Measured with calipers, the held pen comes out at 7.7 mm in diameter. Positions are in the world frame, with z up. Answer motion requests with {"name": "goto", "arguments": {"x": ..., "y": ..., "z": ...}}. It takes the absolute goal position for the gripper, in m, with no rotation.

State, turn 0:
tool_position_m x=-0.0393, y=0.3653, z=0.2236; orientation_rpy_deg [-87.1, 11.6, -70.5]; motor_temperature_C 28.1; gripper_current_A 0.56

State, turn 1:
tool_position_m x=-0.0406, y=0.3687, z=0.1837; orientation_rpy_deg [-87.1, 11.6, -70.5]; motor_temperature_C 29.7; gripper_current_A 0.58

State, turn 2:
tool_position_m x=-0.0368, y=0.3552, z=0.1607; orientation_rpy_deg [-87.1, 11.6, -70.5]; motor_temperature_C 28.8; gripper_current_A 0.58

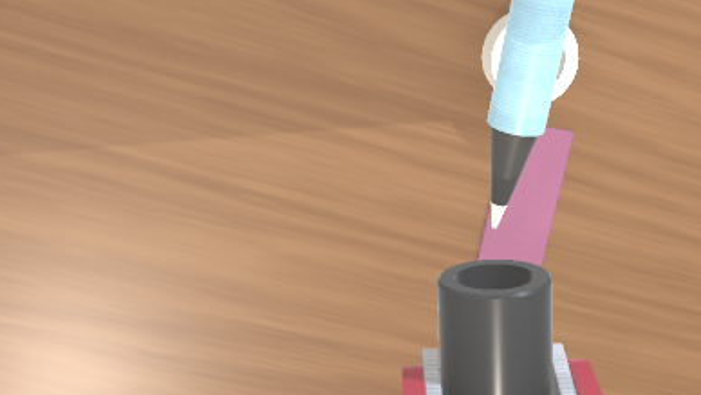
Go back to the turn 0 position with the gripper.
{"name": "goto", "arguments": {"x": -0.0393, "y": 0.3653, "z": 0.2236}}
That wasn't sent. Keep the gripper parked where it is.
{"name": "goto", "arguments": {"x": -0.0368, "y": 0.3552, "z": 0.1607}}
